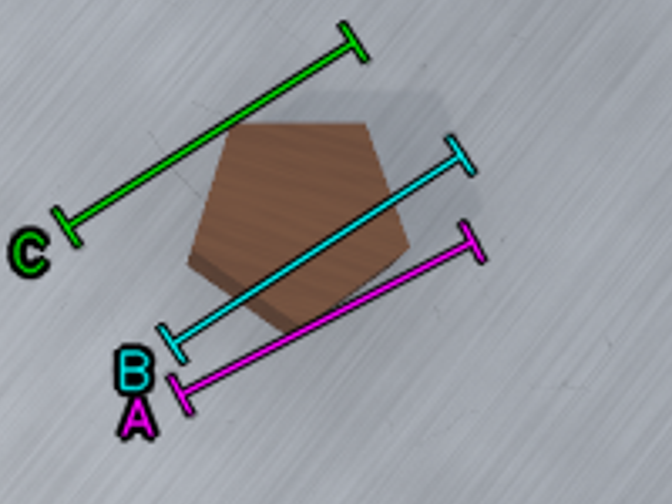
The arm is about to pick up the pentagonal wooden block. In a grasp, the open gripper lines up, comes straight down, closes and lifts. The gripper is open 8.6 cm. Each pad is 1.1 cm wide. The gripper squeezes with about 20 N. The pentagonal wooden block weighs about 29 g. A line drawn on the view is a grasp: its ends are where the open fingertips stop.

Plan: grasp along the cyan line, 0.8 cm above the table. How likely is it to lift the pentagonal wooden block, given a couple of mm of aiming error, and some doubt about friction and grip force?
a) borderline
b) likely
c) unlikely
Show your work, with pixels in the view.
Open fingertips: [172, 344] and [460, 155]
Way in: clear.
The fingers overlap it by 1.9 cm from their tips.
Width at the pads: 4.4 cm
Once gripped, the pads press on it about 20° from head-on.
Weight: about 29 g
Center of mass: [294, 222], 0.8 cm horizontally from the middle of where it's gripped
The pads can hold that.
Answer: b
